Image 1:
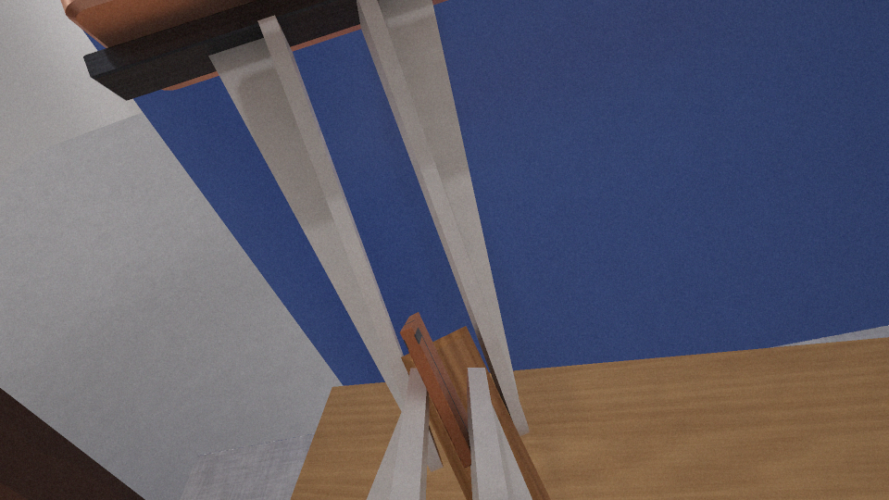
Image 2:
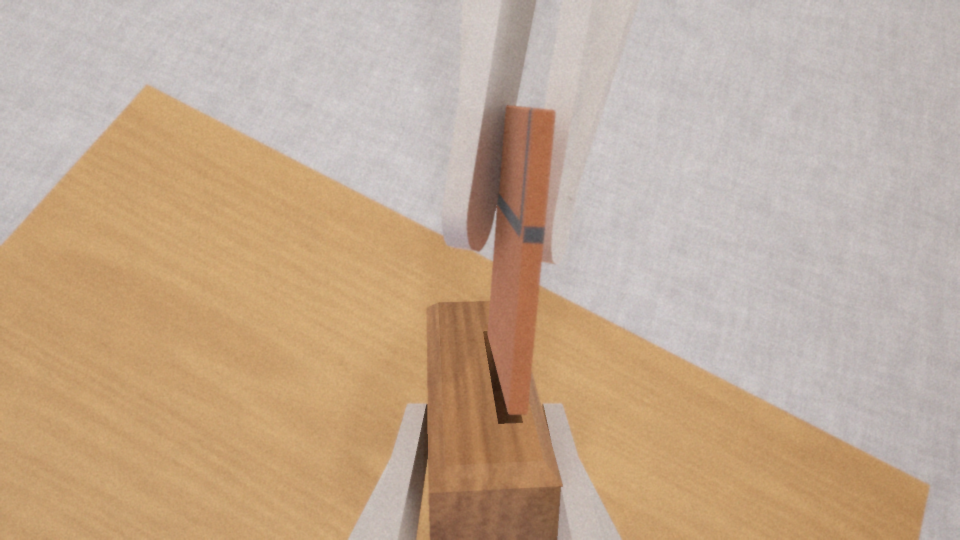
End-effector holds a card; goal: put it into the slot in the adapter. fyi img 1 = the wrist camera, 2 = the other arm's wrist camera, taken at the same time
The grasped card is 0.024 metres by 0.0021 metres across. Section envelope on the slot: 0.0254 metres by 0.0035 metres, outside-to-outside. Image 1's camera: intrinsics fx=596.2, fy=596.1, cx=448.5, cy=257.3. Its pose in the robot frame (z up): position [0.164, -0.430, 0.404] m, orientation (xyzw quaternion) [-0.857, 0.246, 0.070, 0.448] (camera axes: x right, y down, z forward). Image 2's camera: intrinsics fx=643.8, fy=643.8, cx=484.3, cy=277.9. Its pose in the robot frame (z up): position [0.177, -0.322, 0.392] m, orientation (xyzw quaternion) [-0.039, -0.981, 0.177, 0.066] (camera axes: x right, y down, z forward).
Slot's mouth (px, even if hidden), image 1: [464, 437]

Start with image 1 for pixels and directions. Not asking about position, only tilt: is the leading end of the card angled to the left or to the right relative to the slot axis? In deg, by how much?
Left, 1°

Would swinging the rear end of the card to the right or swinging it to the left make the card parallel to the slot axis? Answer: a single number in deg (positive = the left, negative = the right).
1

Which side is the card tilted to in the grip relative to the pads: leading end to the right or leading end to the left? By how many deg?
Left, 1°
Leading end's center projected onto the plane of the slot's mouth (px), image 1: [439, 366]

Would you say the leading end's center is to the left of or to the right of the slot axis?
Left

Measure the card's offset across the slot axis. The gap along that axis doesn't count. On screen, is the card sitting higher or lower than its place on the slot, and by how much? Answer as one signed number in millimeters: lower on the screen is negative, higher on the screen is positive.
+16.0 mm
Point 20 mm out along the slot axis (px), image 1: [467, 447]
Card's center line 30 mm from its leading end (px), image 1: [437, 395]
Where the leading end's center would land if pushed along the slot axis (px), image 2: [502, 444]

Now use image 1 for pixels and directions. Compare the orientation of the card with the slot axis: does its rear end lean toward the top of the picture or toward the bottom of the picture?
Down

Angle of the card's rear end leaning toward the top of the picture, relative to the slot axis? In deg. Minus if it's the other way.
-11
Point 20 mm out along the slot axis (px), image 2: [504, 255]
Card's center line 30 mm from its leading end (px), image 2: [524, 125]

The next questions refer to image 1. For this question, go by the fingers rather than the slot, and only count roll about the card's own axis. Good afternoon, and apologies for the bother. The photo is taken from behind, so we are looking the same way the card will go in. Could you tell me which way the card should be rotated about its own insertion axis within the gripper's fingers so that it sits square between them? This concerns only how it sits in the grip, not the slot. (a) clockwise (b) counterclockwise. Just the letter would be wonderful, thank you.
a
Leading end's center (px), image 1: [438, 364]
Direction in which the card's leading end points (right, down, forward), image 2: [-0.07, 0.96, 0.27]
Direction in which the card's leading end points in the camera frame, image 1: [-0.02, 0.02, 1.00]
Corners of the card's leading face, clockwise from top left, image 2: [487, 335], [501, 336], [527, 415], [508, 415]
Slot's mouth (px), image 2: [500, 372]
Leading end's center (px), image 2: [504, 370]
